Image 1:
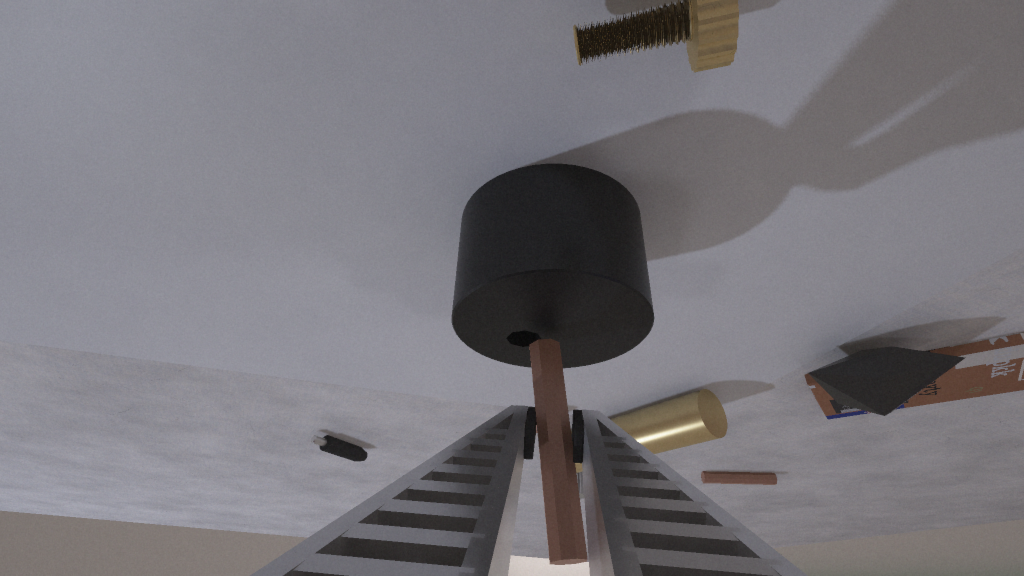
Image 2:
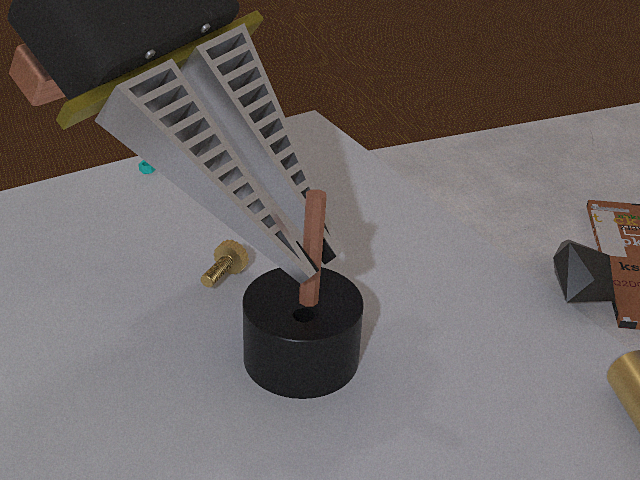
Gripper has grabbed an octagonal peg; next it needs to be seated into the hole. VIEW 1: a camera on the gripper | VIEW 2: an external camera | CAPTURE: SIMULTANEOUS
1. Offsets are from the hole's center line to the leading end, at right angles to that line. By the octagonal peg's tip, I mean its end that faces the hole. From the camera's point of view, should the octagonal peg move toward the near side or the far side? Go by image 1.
Toward the far side.

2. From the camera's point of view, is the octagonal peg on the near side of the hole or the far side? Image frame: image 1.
The near side.

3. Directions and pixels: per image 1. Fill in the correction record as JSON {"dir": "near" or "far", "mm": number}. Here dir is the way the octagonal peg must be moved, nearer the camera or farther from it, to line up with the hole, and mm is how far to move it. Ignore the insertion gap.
{"dir": "far", "mm": 2}

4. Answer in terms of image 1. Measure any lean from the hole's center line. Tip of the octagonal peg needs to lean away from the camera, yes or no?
No

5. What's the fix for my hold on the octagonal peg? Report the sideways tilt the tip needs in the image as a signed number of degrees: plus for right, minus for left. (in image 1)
5°

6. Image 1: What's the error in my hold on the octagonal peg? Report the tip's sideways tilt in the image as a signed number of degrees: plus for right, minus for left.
-5°

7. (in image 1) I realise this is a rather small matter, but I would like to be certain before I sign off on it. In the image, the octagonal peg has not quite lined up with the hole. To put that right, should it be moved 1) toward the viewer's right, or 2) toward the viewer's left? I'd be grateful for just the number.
2

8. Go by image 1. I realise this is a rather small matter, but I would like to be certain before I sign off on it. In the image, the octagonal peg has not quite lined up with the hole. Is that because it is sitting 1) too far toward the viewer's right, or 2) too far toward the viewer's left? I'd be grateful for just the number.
1
